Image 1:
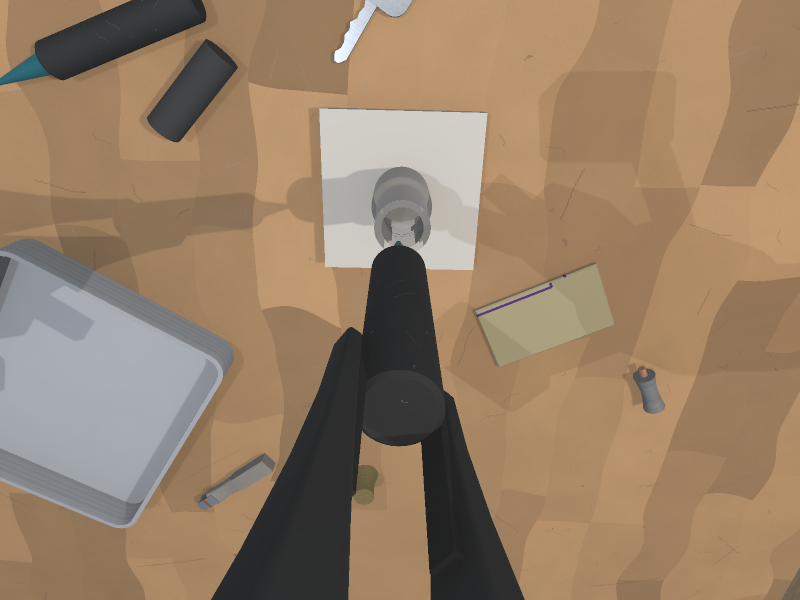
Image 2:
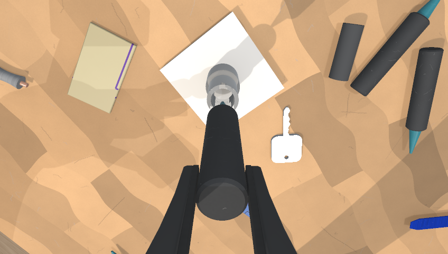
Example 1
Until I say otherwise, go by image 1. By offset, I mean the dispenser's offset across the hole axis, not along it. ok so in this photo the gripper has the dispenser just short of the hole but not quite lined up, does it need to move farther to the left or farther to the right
farther to the right
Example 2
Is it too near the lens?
No
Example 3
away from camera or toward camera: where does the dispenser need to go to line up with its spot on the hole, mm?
toward camera, 1.8 mm
